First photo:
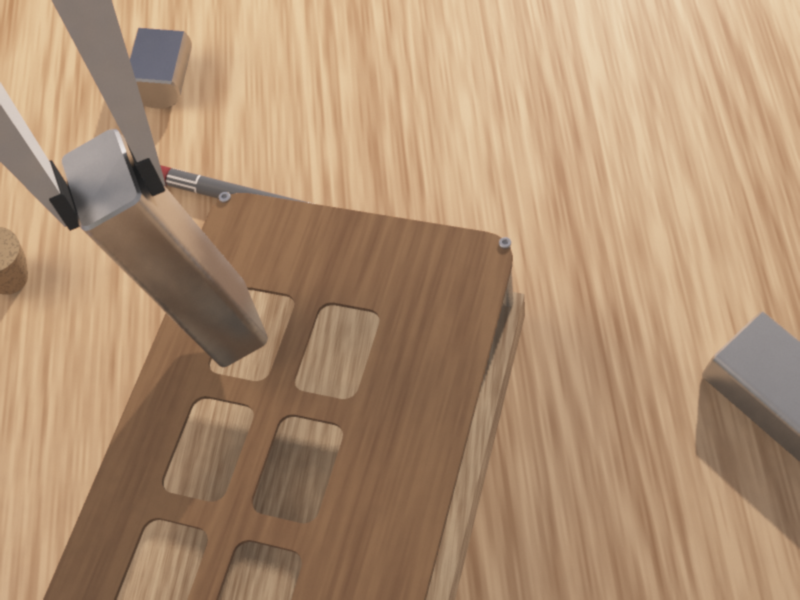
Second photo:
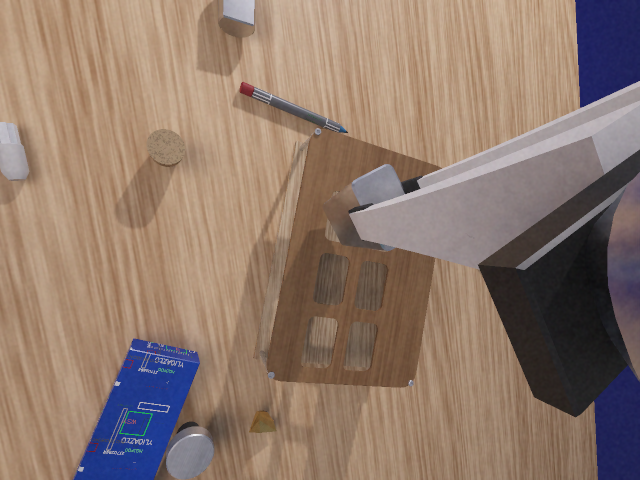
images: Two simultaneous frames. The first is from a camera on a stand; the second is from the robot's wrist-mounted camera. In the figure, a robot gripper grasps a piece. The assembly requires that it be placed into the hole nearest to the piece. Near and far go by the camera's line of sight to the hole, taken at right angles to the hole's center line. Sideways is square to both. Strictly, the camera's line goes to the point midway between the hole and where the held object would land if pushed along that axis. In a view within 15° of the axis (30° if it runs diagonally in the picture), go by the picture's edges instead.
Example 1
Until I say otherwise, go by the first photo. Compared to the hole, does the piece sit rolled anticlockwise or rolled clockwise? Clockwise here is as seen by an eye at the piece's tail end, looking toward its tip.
anticlockwise

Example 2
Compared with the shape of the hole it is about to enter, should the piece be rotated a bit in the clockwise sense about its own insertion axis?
Yes

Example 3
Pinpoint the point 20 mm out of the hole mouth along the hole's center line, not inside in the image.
(241, 311)

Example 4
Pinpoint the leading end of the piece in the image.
(232, 322)

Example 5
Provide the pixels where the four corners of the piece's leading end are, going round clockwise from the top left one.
(198, 303), (241, 279), (268, 343), (223, 368)

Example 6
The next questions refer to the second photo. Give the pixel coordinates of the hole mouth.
(343, 217)

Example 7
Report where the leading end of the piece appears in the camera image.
(344, 219)

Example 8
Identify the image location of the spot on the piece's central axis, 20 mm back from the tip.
(349, 218)

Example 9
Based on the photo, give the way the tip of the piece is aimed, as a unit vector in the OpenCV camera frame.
[-0.13, -0.01, 0.99]

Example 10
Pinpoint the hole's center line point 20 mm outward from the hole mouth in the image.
(352, 216)

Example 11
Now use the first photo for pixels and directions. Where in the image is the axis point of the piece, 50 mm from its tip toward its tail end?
(179, 265)

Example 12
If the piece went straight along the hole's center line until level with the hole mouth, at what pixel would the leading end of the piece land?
(240, 338)

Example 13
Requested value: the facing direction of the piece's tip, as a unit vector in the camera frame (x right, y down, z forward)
[0.31, 0.49, 0.82]

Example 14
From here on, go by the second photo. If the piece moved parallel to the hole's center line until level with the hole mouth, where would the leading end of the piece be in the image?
(338, 220)

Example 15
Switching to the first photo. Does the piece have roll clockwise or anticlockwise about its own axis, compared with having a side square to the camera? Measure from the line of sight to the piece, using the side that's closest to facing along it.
clockwise

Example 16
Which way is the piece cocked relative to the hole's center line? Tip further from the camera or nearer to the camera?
nearer

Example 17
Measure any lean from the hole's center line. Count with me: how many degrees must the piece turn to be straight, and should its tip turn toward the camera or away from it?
5 degrees, away from the camera.

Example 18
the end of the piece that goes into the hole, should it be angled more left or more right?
left

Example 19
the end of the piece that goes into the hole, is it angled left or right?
right

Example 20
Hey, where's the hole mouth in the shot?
(251, 332)
